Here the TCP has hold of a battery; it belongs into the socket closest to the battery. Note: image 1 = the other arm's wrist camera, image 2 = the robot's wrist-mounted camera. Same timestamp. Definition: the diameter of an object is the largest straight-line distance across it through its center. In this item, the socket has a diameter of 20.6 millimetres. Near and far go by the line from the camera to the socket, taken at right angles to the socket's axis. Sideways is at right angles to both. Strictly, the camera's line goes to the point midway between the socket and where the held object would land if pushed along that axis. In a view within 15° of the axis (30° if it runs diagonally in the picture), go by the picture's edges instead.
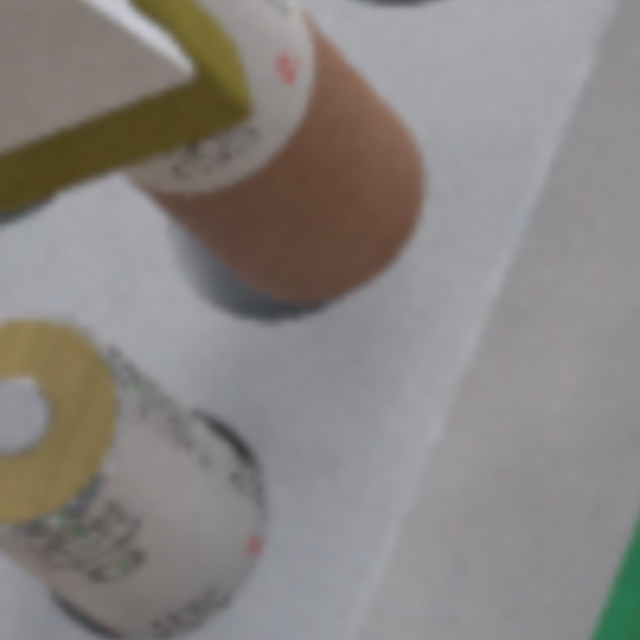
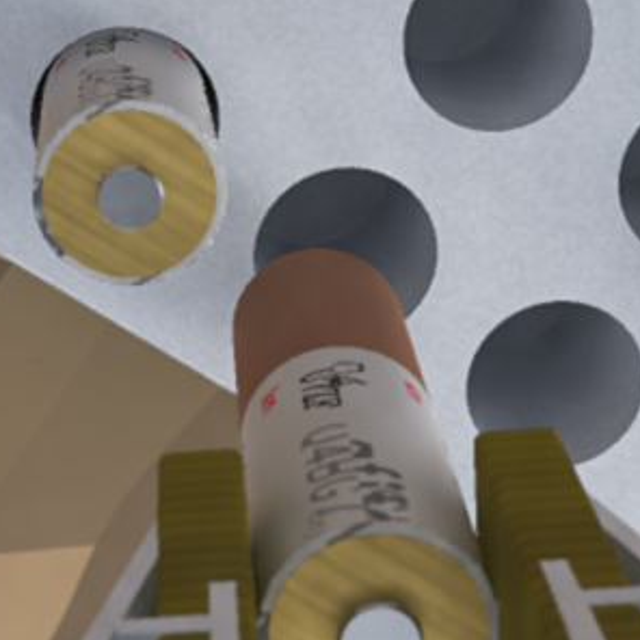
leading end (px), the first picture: [317, 196]
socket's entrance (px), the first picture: [282, 205]
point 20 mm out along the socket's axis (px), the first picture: [200, 120]
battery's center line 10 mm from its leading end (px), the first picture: [278, 157]
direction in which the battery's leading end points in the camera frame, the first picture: [0.43, 0.27, 0.86]
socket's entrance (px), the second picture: [345, 256]
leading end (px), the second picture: [316, 328]
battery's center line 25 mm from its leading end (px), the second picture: [335, 420]
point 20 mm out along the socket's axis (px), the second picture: [370, 318]
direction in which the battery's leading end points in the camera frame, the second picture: [0.01, -0.28, 0.96]
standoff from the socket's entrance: 8.5 mm
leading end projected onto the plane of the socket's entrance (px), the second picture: [308, 301]
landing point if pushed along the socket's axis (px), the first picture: [350, 231]

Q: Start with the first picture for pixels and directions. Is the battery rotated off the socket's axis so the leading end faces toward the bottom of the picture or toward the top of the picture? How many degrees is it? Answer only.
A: up, 2 degrees

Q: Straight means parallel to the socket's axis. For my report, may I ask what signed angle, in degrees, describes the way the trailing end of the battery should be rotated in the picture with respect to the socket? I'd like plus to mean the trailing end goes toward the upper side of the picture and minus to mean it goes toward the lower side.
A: +2°

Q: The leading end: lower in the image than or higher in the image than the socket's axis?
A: lower
